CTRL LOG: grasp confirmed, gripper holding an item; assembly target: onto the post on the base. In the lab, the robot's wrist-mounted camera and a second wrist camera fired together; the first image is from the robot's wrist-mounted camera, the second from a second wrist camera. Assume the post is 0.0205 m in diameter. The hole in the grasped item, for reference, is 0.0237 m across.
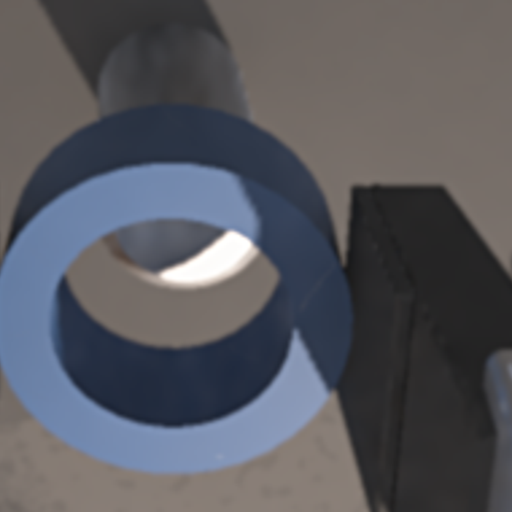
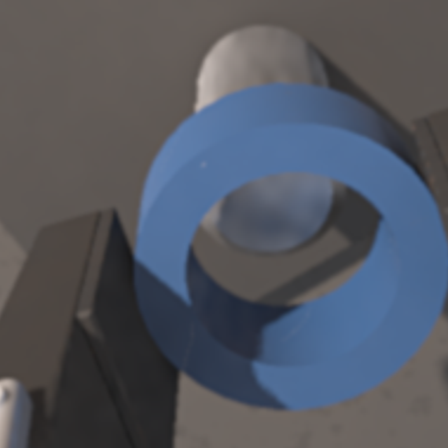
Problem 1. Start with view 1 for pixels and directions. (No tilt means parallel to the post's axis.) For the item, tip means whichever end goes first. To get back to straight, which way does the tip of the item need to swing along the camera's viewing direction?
Away from the camera
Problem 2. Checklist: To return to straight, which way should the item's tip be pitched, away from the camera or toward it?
The tip should be pitched 2° away from the camera.
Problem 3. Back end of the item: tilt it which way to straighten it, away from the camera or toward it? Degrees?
Toward the camera, 2°
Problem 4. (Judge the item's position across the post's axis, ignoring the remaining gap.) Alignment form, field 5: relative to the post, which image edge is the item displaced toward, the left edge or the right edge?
Left edge
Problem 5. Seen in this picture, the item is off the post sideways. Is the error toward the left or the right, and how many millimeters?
Toward the left, 1.9 mm
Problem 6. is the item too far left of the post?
yes
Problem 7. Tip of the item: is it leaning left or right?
Right.
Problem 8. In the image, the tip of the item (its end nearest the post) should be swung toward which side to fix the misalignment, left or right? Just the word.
left
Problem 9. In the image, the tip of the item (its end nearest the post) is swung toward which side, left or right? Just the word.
right
